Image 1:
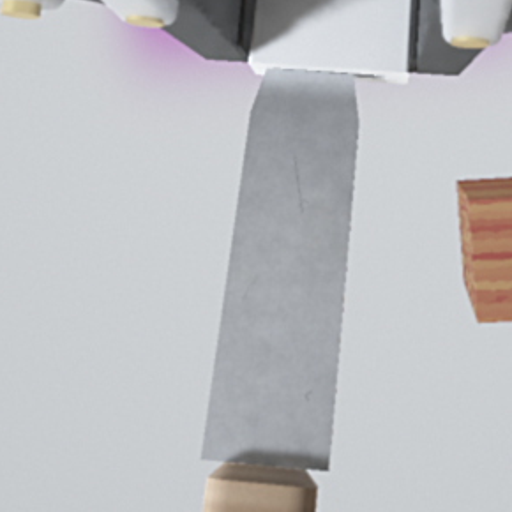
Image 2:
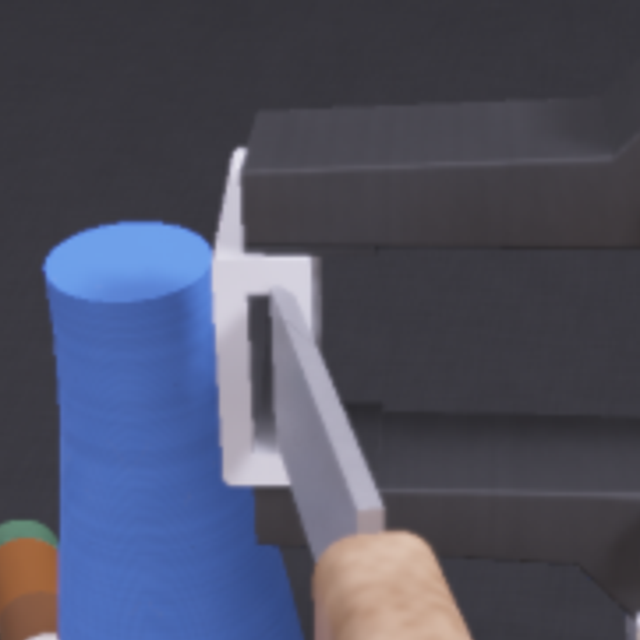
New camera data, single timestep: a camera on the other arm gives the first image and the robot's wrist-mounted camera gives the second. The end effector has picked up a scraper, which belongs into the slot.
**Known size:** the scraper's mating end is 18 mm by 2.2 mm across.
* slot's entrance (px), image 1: [329, 73]
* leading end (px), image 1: [310, 72]
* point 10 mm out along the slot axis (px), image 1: [325, 132]
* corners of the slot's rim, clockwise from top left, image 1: [272, 67], [386, 75], [386, 79], [274, 71]
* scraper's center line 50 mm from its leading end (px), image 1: [273, 396]
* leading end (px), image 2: [277, 350]
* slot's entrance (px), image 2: [265, 377]
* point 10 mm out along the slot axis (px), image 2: [261, 413]
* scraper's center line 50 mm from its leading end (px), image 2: [353, 556]
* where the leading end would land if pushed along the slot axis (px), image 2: [277, 349]
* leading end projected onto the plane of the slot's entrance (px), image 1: [310, 70]
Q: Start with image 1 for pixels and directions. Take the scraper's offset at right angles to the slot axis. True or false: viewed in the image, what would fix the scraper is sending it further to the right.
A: True
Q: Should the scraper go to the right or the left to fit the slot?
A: It should go to the right.
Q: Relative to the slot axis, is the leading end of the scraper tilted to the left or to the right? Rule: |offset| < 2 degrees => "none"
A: none
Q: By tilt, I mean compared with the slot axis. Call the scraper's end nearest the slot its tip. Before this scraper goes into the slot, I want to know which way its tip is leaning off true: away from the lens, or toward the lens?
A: Away from the lens
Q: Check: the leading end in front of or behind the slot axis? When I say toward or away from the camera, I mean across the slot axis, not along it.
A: in front
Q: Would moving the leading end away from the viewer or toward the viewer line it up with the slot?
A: away
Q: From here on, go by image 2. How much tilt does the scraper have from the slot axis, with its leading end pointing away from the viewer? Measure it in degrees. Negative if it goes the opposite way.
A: +2.0
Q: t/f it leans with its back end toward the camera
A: true
